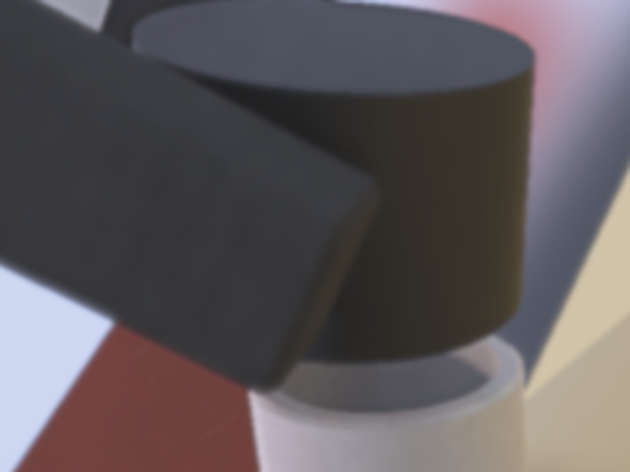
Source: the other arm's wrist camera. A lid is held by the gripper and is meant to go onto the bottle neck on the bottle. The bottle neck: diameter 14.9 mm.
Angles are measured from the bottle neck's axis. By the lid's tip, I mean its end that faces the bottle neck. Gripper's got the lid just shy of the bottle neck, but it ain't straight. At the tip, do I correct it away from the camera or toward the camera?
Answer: Toward

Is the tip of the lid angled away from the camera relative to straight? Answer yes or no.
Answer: yes

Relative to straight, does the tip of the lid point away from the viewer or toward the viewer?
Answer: away

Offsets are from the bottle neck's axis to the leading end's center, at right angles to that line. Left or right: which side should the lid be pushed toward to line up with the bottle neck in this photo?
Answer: right

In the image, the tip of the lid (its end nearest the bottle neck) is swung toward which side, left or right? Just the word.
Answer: left

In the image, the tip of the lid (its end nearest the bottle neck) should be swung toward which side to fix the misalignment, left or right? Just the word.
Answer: right

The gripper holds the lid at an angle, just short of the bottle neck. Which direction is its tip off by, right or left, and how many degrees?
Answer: Left, 5 degrees
